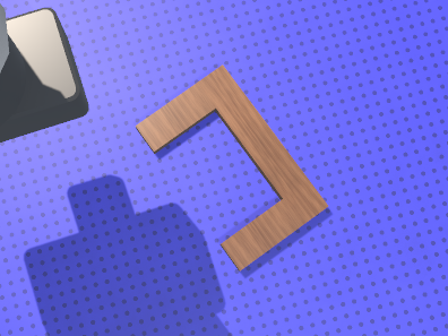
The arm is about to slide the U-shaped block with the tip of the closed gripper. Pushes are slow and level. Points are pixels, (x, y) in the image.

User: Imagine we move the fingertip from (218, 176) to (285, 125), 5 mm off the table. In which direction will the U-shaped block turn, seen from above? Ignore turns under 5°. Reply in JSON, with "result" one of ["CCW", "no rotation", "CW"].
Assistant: {"result": "no rotation"}
